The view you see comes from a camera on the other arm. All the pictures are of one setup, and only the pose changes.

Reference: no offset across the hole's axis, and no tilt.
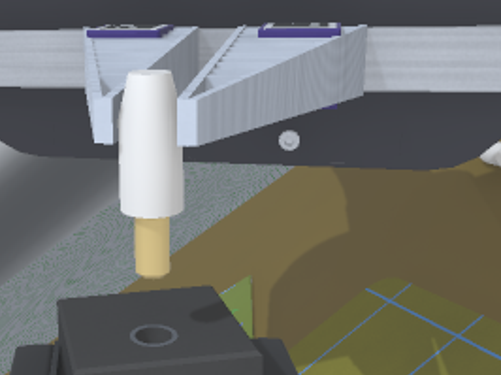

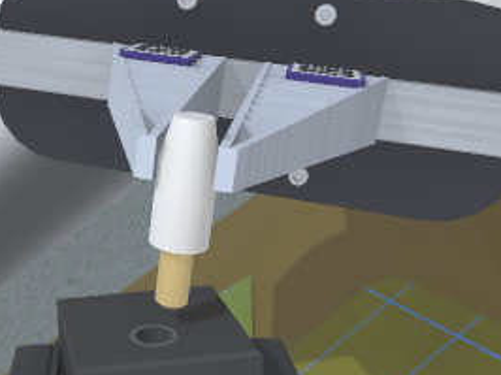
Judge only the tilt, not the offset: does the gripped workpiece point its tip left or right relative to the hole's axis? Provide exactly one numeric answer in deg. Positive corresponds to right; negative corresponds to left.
-7
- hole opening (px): (153,335)
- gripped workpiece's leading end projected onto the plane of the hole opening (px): (170,322)
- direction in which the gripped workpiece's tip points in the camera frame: [-0.09, 0.95, 0.29]

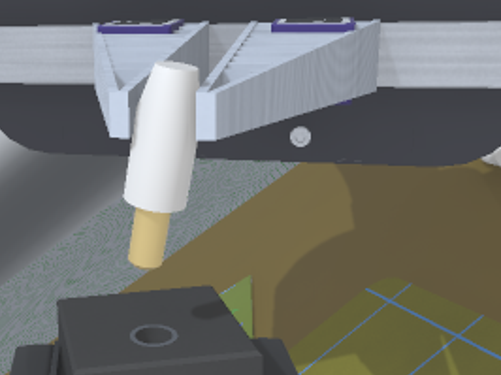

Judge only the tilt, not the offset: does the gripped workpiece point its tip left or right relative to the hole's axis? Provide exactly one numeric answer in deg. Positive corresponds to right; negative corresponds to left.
-9
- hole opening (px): (153,335)
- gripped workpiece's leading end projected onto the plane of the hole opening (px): (145,334)
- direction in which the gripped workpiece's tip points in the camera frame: [-0.13, 0.93, 0.33]

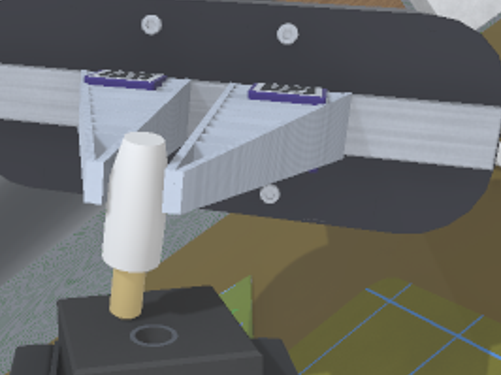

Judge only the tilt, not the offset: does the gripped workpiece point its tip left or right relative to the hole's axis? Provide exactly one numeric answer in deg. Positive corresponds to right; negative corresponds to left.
-7
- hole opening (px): (153,335)
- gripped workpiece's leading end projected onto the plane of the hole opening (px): (125,316)
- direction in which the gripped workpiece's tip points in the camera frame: [-0.09, 0.91, 0.40]

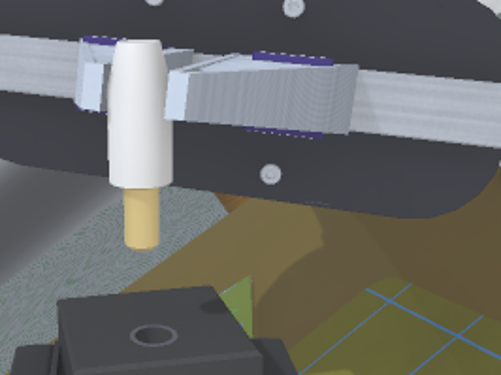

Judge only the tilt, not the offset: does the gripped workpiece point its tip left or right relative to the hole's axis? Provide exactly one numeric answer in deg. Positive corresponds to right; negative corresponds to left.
0
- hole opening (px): (153,335)
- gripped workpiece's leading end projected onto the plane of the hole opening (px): (143,334)
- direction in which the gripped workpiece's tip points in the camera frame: [0.03, 0.96, 0.27]

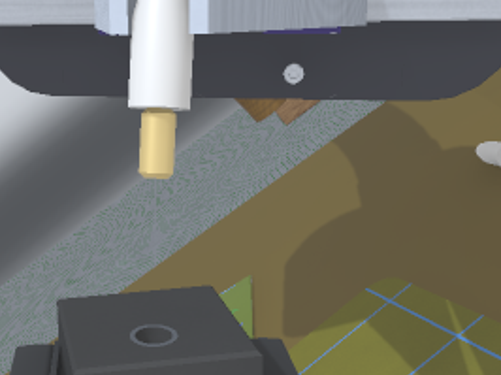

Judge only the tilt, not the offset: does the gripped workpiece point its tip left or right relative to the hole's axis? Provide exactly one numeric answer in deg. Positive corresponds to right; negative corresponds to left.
-4
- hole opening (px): (153,335)
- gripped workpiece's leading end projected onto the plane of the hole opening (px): (157,325)
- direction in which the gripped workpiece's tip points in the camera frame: [-0.04, 1.00, 0.05]

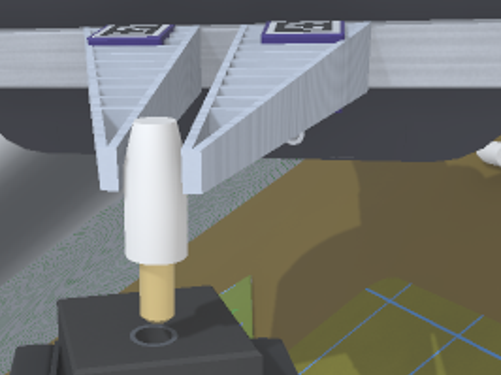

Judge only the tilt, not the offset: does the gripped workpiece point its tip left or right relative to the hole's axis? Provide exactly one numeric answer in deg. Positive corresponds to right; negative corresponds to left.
0
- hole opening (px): (153,335)
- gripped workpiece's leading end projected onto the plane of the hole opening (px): (157,338)
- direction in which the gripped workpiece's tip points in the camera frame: [0.03, 0.96, 0.27]
